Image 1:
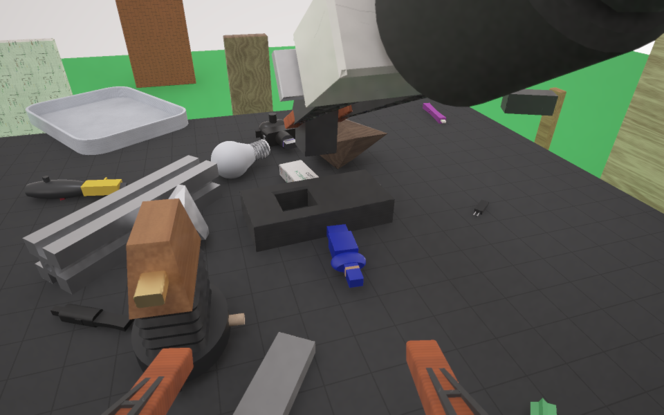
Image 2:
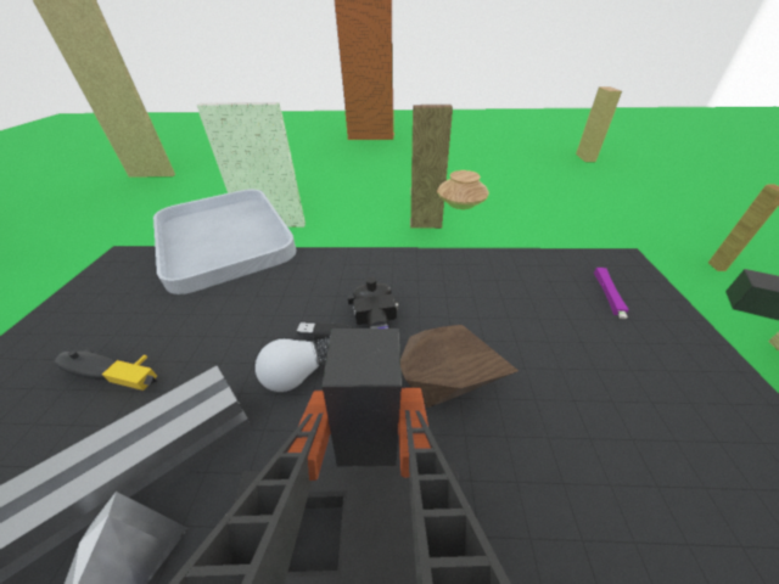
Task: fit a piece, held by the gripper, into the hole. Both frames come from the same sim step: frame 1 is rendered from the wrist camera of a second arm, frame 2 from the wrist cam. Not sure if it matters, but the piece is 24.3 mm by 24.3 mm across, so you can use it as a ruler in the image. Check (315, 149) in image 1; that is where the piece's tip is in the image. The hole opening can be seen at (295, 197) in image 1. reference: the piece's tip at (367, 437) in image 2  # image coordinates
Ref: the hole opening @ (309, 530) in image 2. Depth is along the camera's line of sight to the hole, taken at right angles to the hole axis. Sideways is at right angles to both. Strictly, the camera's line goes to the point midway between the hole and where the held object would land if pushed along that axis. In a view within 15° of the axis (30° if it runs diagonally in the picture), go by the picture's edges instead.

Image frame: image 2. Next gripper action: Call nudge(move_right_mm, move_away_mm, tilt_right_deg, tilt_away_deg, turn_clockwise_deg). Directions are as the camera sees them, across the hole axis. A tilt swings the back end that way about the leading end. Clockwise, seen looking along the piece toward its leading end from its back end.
nudge(-34.0, -15.1, -3, 0, 0)
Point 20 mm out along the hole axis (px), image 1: (294, 172)
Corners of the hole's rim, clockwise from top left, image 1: (274, 192), (307, 186), (318, 203), (283, 210)
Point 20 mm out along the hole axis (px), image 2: (300, 515)
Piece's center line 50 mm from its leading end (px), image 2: (364, 366)
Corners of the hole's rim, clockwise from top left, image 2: (286, 496), (343, 494), (337, 569), (271, 571)
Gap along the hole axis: 22 mm
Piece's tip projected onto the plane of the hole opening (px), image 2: (370, 458)
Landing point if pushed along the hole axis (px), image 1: (316, 175)

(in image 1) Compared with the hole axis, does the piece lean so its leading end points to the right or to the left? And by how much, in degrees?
Left, 2°
